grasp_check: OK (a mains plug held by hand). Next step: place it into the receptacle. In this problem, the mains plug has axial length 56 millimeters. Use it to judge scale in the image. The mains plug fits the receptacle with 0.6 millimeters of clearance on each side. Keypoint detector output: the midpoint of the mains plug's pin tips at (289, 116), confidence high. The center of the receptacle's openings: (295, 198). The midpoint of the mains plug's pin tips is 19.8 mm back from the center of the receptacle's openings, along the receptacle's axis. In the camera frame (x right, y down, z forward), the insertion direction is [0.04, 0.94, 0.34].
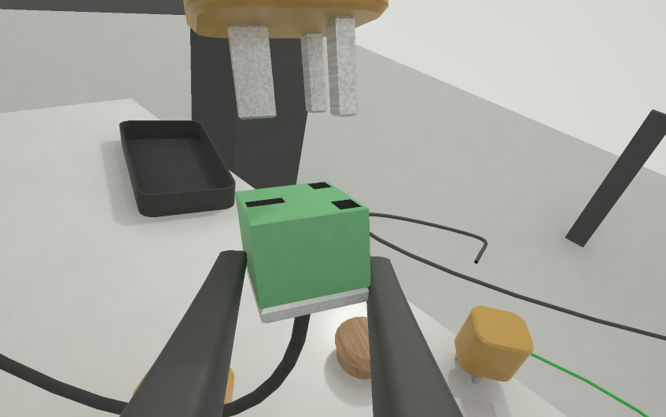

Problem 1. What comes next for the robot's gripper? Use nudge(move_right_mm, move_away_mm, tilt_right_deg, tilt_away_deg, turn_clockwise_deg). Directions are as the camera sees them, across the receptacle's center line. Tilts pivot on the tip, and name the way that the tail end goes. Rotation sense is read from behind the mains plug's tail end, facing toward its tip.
nudge(-0.4, 0.2, 0, 0, 0)
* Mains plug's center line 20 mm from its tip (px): (281, 20)
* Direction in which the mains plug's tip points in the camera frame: [0.04, 0.94, 0.34]
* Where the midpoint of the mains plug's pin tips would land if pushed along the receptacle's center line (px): (296, 198)
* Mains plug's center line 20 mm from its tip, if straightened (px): (281, 20)
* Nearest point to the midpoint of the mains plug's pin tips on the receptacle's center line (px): (288, 116)
